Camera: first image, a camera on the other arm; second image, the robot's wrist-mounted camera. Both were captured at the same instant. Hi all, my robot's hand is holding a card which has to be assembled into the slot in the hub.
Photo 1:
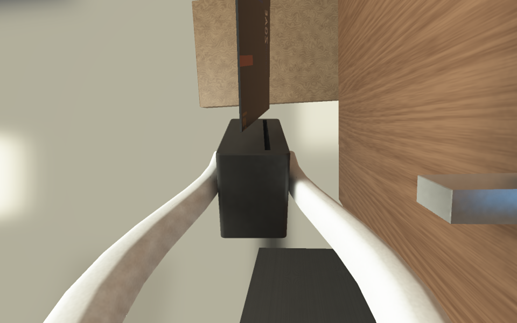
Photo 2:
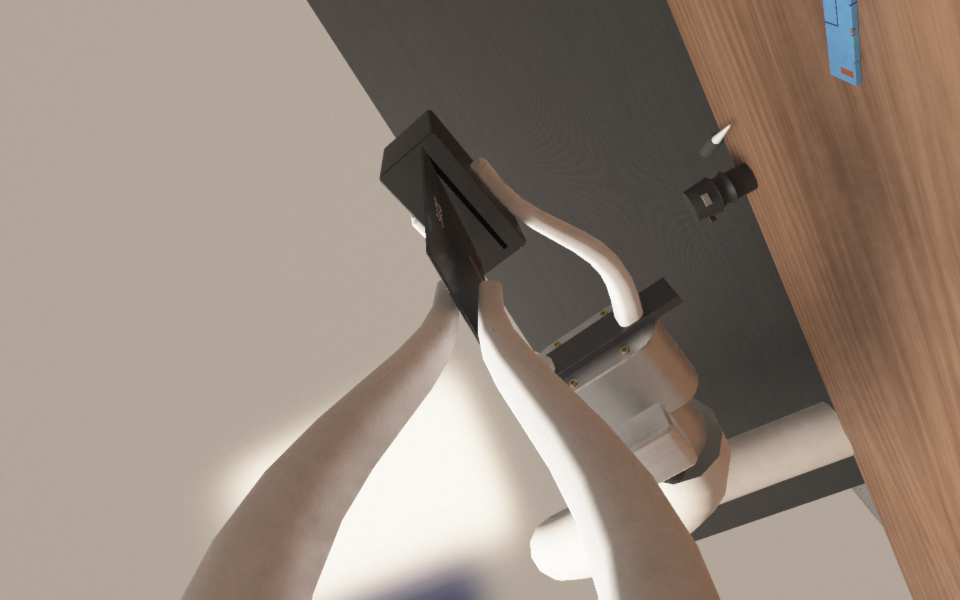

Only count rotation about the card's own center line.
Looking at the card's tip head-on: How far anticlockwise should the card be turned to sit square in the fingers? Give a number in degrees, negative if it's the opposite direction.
25
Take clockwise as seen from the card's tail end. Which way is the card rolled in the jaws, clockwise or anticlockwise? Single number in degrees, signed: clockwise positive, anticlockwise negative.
-25
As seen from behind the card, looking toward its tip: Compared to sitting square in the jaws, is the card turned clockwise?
No
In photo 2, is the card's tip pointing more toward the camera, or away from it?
Away
